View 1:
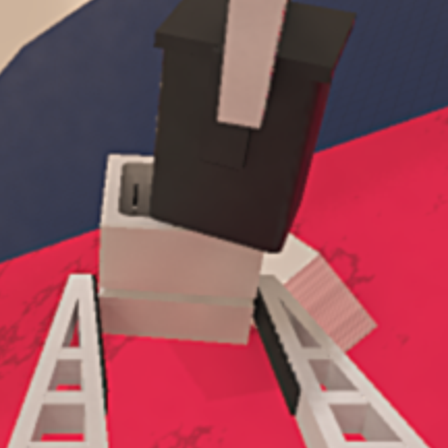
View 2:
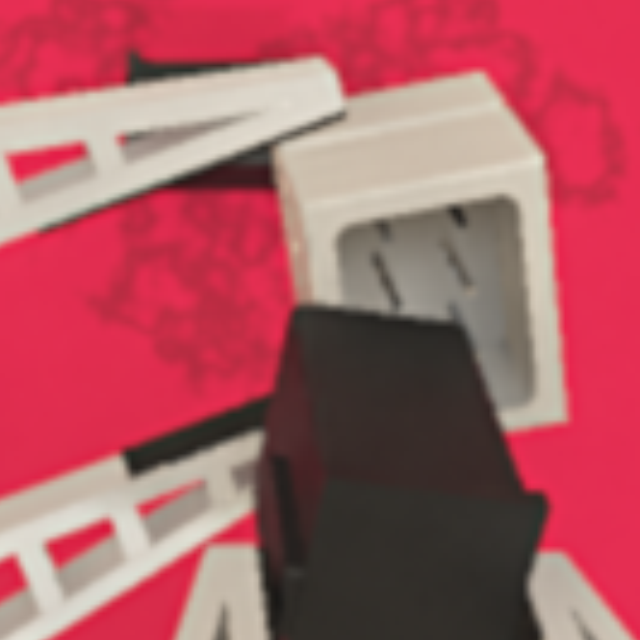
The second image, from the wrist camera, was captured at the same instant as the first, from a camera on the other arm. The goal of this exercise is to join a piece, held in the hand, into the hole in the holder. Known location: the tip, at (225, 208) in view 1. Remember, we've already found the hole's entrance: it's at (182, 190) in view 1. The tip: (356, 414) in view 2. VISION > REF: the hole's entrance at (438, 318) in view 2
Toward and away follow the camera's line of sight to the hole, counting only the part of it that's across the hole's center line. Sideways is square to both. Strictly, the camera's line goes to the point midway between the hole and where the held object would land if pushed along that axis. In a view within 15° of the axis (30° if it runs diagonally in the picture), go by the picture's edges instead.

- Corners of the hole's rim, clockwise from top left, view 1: (122, 161), (243, 167), (250, 223), (117, 215)
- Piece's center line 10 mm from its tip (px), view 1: (235, 150)
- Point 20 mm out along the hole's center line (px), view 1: (194, 72)
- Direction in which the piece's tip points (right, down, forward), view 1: [0.01, 0.77, 0.64]
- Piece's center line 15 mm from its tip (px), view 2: (380, 513)
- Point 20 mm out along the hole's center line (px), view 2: (494, 436)
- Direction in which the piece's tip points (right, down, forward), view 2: [0.01, -0.47, 0.88]
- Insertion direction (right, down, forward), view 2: [-0.03, -0.45, 0.89]
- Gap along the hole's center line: 2.8 mm
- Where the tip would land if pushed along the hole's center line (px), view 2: (351, 398)
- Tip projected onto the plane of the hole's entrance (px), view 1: (223, 224)
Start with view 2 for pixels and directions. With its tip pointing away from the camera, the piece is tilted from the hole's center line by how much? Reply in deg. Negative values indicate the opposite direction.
0
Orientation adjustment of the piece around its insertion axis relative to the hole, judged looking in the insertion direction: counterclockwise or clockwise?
counterclockwise
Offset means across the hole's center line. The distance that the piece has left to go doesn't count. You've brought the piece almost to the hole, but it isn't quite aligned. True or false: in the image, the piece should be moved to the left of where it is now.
False
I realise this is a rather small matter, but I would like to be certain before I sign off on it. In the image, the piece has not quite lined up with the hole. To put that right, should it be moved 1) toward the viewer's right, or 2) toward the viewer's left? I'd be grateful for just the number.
1
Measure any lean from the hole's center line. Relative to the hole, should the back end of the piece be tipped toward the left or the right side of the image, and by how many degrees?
Toward the right side, 3 degrees
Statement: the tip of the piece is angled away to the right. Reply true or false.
true
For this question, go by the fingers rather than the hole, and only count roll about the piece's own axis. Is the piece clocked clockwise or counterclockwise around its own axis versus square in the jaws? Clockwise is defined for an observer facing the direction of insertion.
Clockwise
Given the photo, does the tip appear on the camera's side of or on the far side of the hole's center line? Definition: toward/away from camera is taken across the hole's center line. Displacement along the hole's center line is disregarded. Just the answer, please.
Far side
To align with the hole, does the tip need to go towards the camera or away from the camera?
Towards
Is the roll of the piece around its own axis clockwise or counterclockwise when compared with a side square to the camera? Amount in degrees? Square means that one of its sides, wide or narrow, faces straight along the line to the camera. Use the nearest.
23° clockwise
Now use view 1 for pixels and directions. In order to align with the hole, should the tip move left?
Yes
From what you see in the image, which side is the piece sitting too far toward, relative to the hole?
The right
